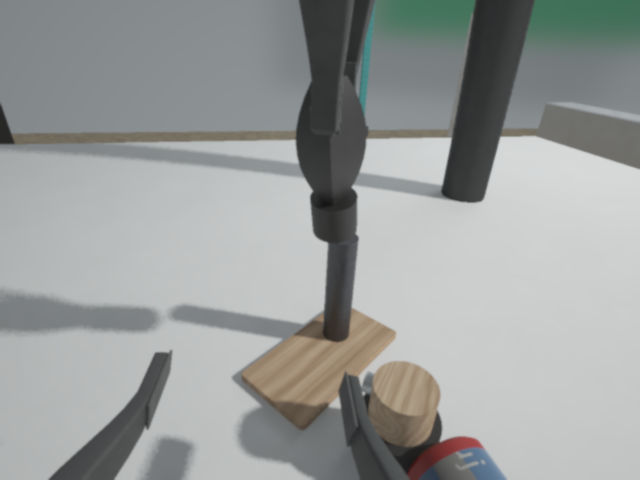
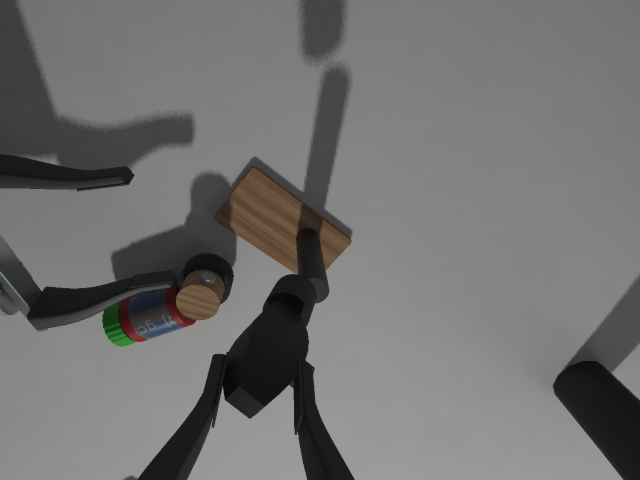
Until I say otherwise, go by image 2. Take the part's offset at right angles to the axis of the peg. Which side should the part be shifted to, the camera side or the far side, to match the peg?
The far side, 6 mm.
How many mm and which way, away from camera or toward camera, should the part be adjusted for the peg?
6 mm away from the camera.
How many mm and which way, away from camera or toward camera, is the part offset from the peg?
6 mm toward the camera.
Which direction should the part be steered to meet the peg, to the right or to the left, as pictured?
It should be steered to the right.
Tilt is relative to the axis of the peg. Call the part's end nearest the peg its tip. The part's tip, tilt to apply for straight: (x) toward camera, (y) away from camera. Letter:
x
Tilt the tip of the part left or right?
Left
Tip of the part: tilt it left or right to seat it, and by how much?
Left by 14°
